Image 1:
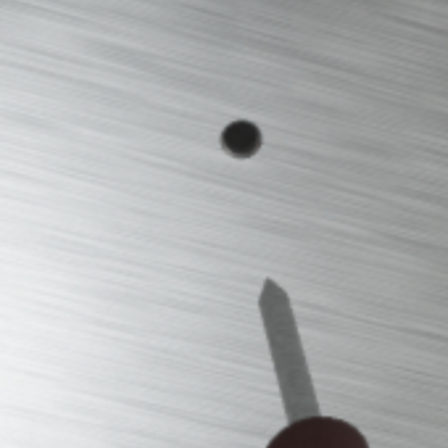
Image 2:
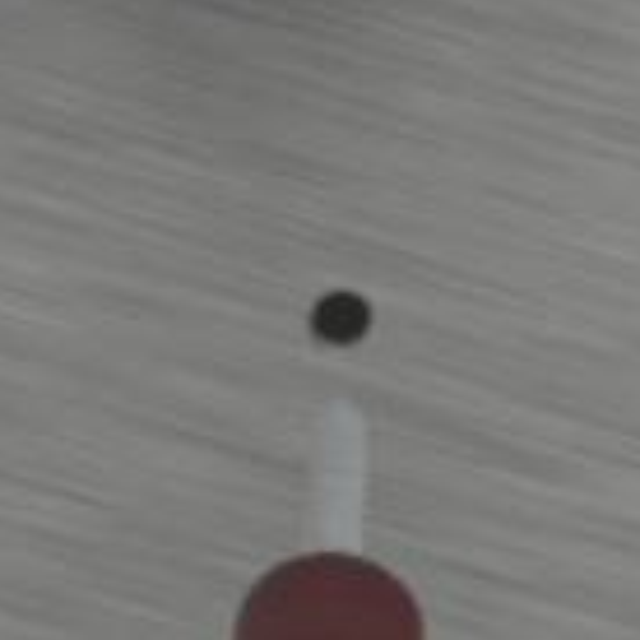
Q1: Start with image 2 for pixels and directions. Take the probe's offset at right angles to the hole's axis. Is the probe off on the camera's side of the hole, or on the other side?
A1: the camera's side
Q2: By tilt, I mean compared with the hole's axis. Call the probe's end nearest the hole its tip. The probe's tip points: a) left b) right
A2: b
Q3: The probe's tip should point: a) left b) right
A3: a
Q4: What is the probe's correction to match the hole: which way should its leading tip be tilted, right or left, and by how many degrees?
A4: Left, 4 degrees
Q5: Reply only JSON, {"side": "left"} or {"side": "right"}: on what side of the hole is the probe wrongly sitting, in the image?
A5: {"side": "left"}
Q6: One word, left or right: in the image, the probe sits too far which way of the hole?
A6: left
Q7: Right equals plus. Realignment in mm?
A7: 1.1 mm
